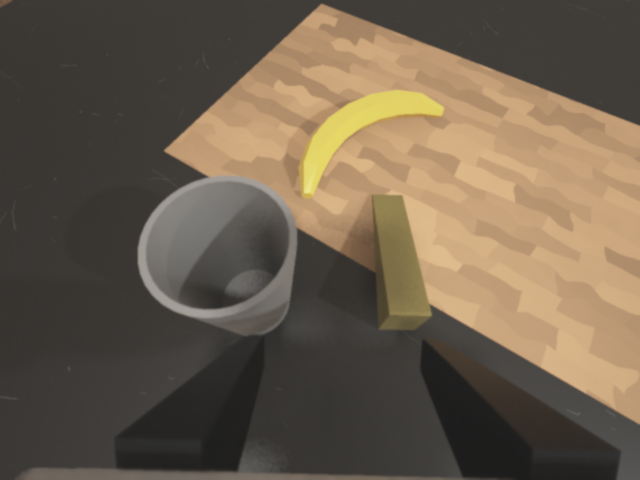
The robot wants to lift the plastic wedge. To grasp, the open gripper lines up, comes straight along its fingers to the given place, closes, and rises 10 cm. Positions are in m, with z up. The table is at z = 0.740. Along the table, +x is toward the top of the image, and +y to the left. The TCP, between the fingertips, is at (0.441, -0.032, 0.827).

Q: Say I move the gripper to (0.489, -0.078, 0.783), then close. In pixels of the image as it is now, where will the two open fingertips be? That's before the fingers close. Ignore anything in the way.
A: (356, 277) and (467, 280)

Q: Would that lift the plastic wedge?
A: No
